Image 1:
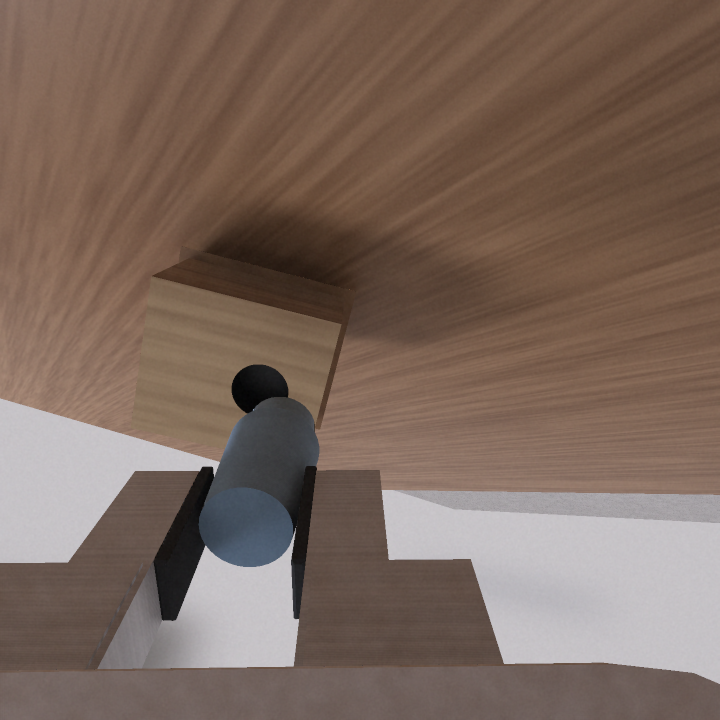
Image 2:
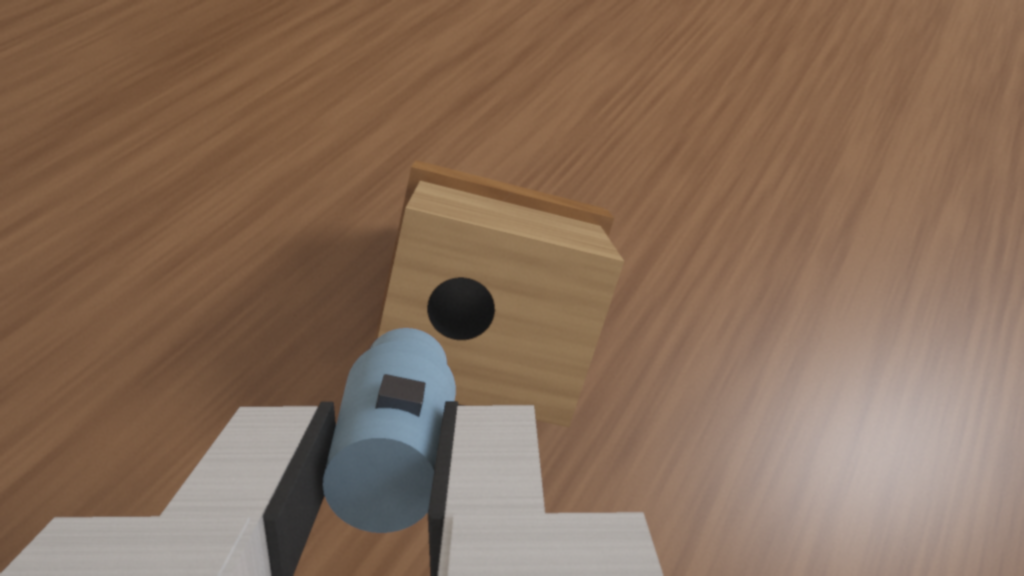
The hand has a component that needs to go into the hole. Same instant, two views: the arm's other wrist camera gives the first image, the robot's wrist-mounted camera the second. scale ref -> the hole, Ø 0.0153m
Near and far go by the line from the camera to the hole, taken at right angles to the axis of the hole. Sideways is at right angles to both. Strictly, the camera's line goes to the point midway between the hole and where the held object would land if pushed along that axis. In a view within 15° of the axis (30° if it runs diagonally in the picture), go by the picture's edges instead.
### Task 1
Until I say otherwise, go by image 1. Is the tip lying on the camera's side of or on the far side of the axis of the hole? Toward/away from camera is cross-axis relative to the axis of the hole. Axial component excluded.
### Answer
Camera's side

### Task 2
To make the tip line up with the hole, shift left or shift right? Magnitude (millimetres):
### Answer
Left, 8 mm

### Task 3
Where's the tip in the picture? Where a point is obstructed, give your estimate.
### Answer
x=282, y=426

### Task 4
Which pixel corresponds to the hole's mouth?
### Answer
x=260, y=391

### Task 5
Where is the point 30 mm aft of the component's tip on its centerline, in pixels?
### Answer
x=255, y=502

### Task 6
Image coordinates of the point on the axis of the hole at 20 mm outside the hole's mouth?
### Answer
x=245, y=423

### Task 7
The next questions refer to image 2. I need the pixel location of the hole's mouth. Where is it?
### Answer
x=461, y=309

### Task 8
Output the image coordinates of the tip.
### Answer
x=407, y=363

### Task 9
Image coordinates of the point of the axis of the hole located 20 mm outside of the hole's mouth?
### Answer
x=457, y=347

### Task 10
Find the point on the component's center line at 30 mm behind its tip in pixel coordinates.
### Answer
x=387, y=454

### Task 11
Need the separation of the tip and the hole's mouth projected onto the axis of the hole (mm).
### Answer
24 mm

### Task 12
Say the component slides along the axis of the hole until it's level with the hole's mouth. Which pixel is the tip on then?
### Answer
x=419, y=315

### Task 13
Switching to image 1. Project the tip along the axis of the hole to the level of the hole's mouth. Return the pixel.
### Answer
x=294, y=386

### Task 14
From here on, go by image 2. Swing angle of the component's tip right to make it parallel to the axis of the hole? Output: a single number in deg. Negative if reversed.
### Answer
1
